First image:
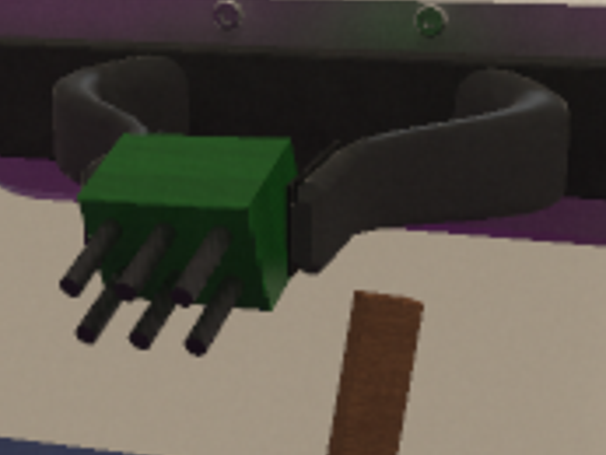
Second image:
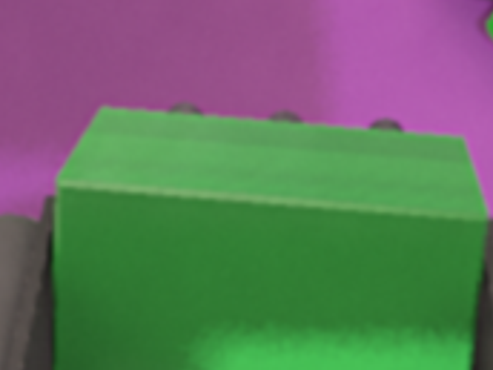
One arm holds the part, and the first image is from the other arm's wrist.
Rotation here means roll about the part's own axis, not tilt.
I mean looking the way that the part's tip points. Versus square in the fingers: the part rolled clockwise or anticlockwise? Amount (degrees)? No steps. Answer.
4 degrees clockwise
